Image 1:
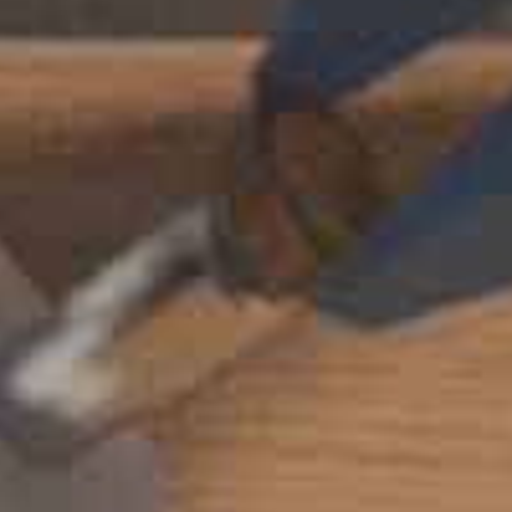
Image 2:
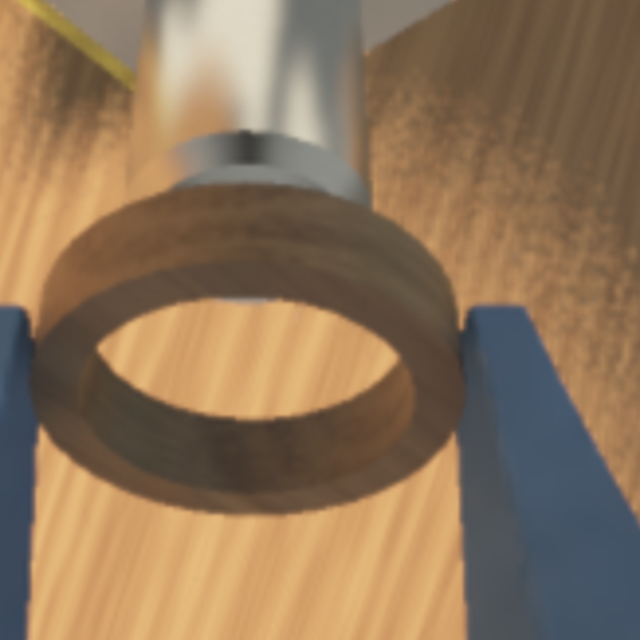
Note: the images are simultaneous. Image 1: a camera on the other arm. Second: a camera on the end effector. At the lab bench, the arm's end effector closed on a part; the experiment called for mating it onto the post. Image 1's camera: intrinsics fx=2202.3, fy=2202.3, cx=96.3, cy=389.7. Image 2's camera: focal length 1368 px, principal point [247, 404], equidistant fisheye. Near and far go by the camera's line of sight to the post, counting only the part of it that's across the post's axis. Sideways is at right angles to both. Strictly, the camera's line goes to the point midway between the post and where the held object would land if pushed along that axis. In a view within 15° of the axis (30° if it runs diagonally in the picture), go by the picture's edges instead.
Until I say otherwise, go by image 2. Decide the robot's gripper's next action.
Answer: It's lined up and straight, so slide it straight on.
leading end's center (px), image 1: [296, 217]
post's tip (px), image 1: [249, 252]
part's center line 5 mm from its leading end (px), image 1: [322, 199]
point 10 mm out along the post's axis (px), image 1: [298, 216]
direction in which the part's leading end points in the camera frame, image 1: [-0.68, 0.48, 0.55]
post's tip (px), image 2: [247, 238]
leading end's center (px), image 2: [248, 326]
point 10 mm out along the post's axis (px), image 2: [245, 329]
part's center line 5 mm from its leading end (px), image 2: [247, 374]
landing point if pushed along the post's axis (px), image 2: [250, 239]
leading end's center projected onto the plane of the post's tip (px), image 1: [249, 251]
